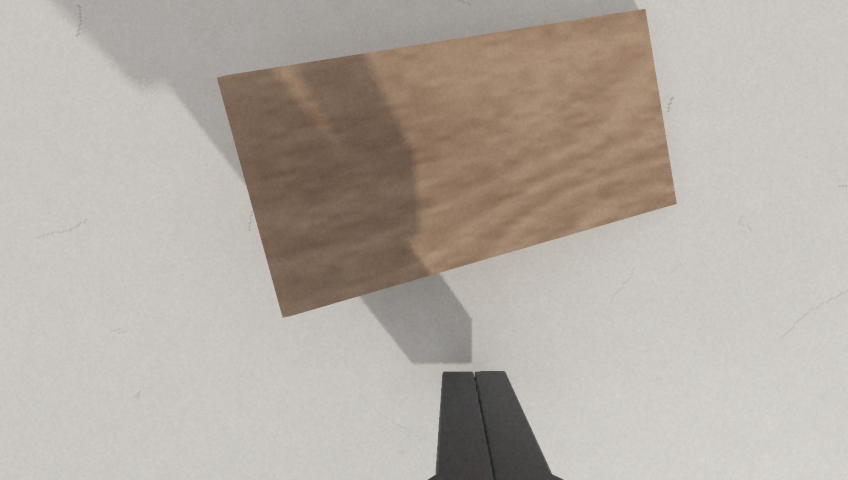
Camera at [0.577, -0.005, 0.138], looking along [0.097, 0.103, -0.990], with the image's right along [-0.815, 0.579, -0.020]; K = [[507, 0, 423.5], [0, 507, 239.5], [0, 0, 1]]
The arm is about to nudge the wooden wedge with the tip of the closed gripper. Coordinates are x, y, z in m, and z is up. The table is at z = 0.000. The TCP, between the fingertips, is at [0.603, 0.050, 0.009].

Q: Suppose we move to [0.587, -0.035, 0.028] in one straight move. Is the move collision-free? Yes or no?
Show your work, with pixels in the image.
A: Path of the gripper's tip: [474, 395] to [312, 81]
Height above the table: 0.009 m to 0.028 m
After 0.031 m, a finger hits the wooden wedge at [385, 287].
Answer: No

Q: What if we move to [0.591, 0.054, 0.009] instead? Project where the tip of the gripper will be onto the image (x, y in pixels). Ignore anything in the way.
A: [518, 384]
